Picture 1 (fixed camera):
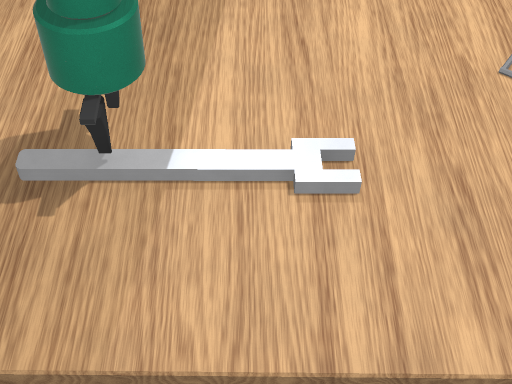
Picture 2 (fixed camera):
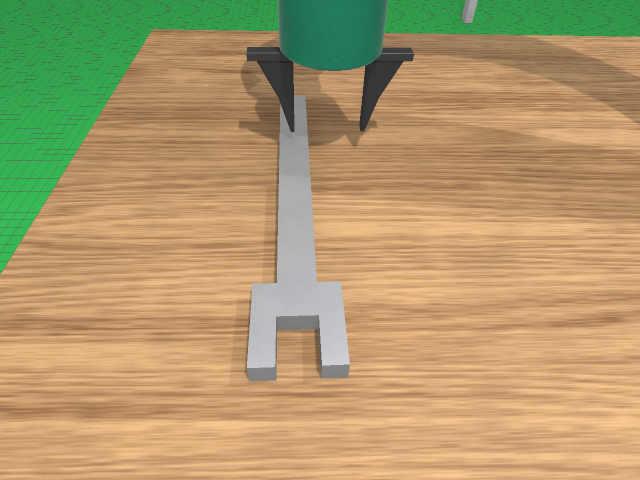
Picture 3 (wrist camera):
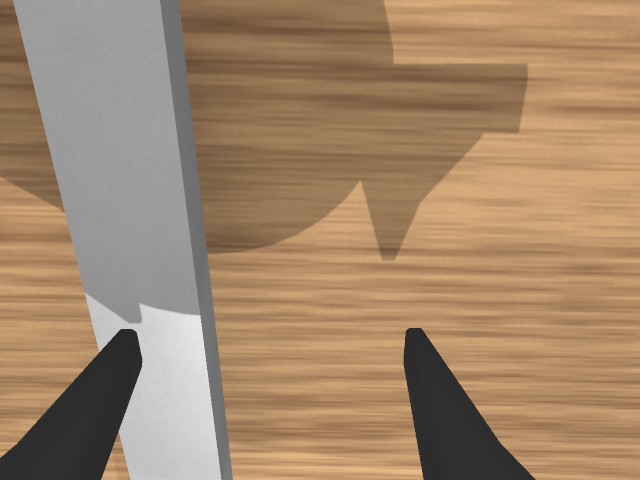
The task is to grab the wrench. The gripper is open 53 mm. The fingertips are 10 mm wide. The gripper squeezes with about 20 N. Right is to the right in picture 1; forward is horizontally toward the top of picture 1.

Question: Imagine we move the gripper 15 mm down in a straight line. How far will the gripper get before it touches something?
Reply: About 8 mm
